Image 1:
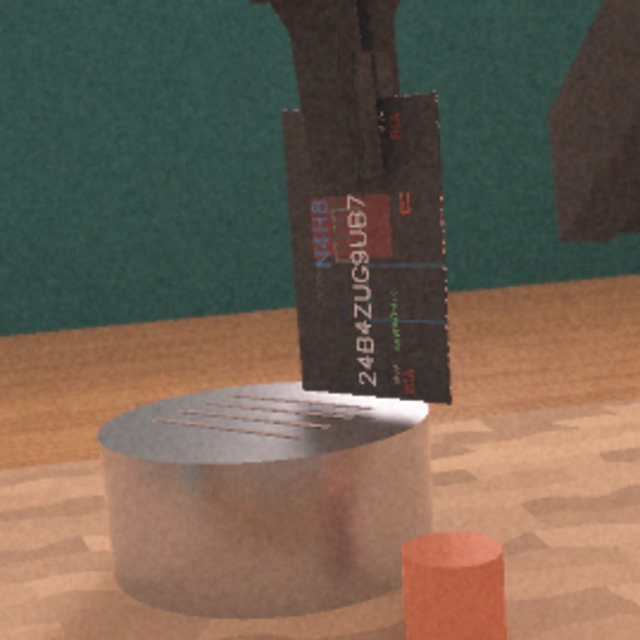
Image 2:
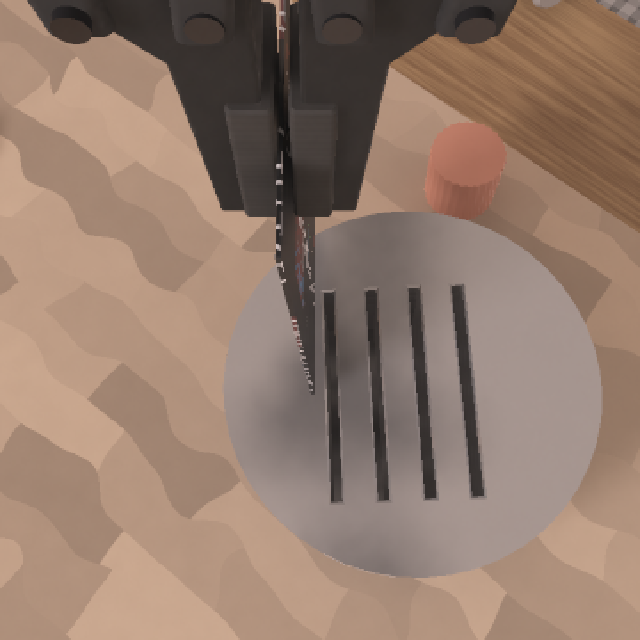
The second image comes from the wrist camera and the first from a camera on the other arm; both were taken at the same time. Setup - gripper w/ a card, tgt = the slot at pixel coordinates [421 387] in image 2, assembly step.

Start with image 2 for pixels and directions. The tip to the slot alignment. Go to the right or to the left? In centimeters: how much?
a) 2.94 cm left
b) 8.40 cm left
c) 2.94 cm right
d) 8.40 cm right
c
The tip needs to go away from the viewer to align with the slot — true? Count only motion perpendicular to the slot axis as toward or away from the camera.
no
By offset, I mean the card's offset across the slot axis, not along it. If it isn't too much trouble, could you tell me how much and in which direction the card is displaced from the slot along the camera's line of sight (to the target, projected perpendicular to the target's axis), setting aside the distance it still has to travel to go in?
23.5 mm away from the camera
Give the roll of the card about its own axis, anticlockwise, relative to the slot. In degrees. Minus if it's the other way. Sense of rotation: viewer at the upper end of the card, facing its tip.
-2
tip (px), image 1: [373, 397]
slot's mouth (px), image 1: [249, 418]
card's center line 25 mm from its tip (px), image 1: [368, 314]
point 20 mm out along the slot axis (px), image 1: [243, 352]
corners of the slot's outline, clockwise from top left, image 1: [178, 412], [184, 410], [328, 426], [322, 428]
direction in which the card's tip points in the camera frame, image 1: [0.08, 0.97, 0.22]
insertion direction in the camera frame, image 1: [0.08, 0.97, 0.22]
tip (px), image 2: [312, 296]
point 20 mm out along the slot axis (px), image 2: [428, 366]
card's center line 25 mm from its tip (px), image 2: [306, 258]
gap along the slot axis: 0.25 cm
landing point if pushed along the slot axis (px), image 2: [313, 299]
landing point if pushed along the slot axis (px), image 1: [373, 405]
